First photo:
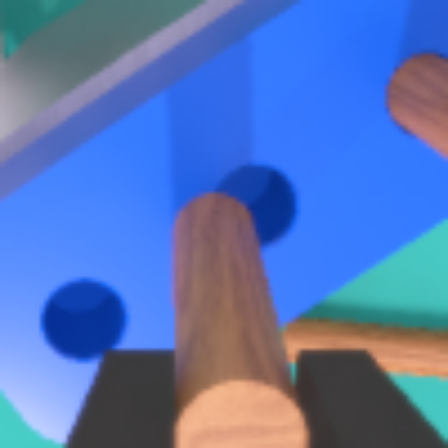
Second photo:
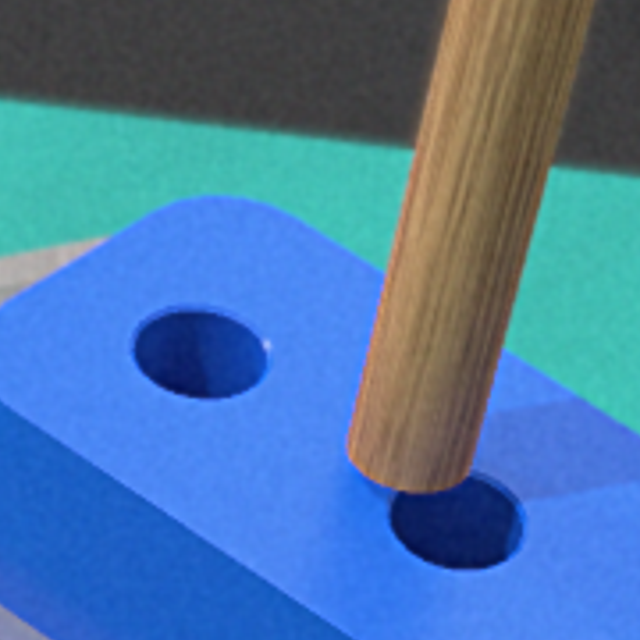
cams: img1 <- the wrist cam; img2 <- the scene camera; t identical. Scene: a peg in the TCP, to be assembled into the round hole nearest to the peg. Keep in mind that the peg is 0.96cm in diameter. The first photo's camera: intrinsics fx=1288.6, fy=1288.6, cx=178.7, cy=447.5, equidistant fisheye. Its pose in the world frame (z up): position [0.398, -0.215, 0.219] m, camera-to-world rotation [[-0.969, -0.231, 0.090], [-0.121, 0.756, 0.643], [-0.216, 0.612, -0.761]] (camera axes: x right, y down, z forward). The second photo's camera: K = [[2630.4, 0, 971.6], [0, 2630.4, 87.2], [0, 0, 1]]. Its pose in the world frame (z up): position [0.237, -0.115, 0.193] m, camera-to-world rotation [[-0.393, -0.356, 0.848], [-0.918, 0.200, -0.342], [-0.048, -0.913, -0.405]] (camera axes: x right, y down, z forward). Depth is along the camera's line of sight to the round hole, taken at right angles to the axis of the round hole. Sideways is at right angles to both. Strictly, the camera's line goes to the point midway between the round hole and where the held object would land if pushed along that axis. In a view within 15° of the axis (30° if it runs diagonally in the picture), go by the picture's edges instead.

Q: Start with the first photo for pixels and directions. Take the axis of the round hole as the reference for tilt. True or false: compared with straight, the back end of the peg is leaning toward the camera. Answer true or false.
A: true

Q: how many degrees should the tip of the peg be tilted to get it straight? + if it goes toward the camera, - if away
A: +6°

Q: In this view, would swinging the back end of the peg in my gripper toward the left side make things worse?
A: Yes

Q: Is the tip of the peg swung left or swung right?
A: It's swung right.
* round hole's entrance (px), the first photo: (255, 207)
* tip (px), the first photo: (213, 232)
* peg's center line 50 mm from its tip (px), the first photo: (233, 382)
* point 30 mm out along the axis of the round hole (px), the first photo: (310, 288)
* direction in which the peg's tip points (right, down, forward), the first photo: [-0.01, -0.40, 0.92]
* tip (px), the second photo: (409, 452)
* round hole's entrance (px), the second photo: (457, 517)
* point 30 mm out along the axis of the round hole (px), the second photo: (547, 215)
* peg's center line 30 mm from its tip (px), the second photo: (493, 116)
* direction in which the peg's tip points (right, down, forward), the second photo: [-0.29, 0.85, 0.43]
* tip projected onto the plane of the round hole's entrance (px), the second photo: (404, 471)
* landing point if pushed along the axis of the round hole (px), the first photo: (211, 227)

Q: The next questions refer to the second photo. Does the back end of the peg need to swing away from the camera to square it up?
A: No

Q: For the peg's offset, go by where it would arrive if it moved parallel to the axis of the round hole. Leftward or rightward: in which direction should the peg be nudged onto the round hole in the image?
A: Rightward
